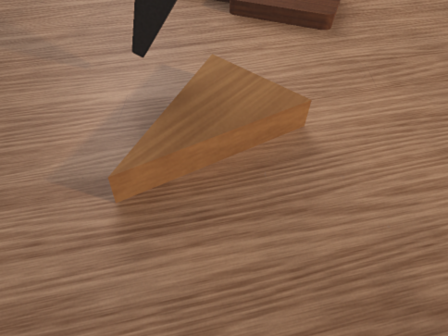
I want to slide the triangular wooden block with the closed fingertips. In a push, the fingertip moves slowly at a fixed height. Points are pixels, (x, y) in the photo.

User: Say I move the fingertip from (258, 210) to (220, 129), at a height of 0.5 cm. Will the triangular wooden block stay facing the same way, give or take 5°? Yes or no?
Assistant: Yes
